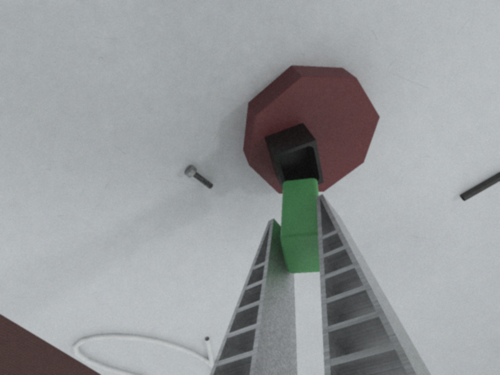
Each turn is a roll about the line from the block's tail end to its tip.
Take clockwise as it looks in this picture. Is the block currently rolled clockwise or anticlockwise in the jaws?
clockwise

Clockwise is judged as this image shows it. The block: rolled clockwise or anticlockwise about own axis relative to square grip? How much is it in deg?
clockwise, 25.7 deg

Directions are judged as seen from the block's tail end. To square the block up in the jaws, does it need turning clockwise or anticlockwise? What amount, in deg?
anticlockwise, 25.7 deg
